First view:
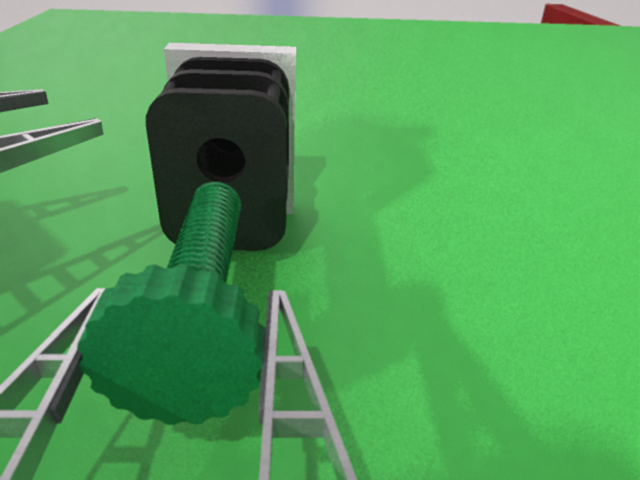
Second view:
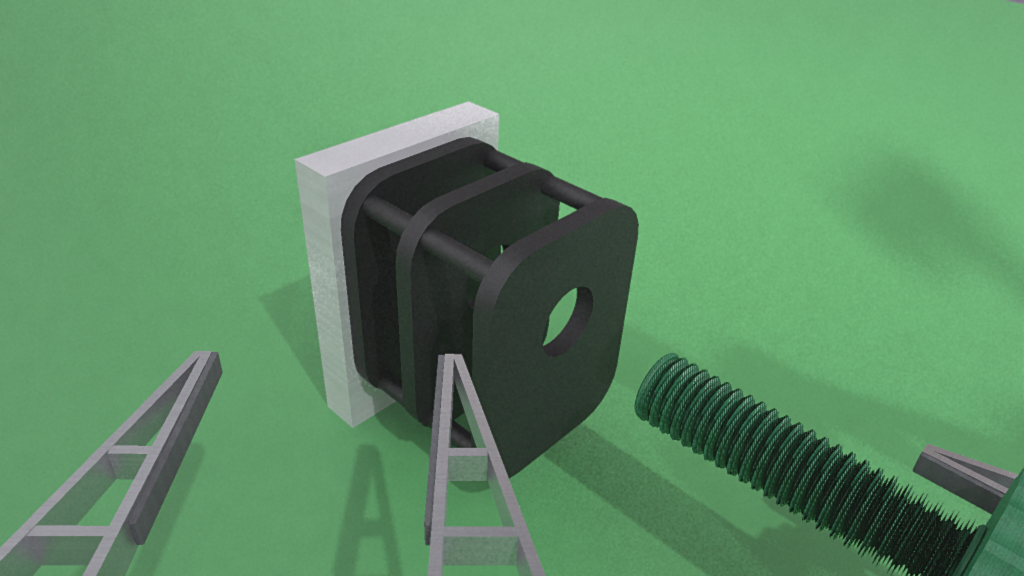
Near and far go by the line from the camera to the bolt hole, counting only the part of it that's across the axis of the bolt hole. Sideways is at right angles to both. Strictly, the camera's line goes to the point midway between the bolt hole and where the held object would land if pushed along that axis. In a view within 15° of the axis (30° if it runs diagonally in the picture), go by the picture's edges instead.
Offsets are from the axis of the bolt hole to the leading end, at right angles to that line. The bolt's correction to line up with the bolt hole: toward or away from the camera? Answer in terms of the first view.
Toward

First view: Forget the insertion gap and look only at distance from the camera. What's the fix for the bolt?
Move it toward the camera.

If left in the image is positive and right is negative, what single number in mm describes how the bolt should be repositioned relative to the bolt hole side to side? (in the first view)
+2.7 mm

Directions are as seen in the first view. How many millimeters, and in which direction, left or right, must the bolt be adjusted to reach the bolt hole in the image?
2.7 mm, left

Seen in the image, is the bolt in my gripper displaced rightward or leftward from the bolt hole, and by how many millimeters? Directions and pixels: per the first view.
Rightward, 2.7 mm
